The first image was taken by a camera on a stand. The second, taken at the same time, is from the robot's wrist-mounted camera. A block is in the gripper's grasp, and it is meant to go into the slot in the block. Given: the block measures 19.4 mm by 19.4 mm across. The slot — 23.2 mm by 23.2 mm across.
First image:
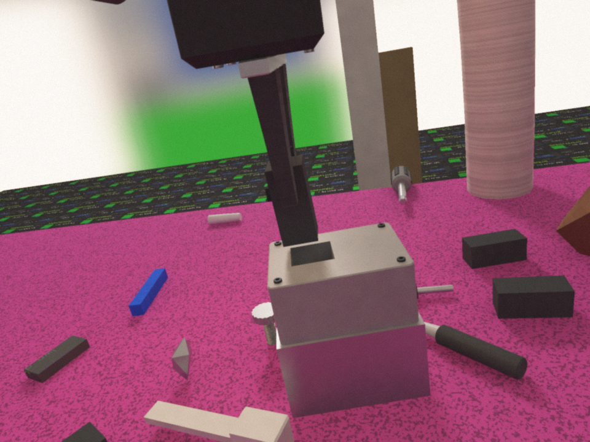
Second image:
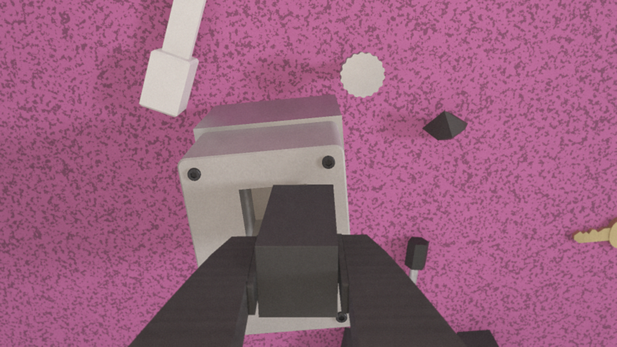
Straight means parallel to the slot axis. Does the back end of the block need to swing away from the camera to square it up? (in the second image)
Yes

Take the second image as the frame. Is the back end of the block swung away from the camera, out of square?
No

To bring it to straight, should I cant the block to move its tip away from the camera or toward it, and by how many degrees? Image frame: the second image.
Tip toward the camera, 2°

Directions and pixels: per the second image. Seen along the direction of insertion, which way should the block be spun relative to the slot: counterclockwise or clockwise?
It should be spun counterclockwise.

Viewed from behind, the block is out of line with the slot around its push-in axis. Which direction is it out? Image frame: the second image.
Clockwise

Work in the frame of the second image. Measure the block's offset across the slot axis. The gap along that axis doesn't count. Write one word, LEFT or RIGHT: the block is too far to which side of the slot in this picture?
RIGHT

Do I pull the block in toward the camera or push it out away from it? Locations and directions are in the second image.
Push it out away from the camera, 5.9 mm.

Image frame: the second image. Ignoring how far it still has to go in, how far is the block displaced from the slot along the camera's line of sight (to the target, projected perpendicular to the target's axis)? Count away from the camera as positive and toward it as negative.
-5.9 mm

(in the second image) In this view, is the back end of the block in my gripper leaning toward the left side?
Yes

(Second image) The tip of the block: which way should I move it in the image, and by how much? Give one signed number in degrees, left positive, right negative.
2°

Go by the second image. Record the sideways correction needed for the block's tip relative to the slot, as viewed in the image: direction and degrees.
Left, 2°
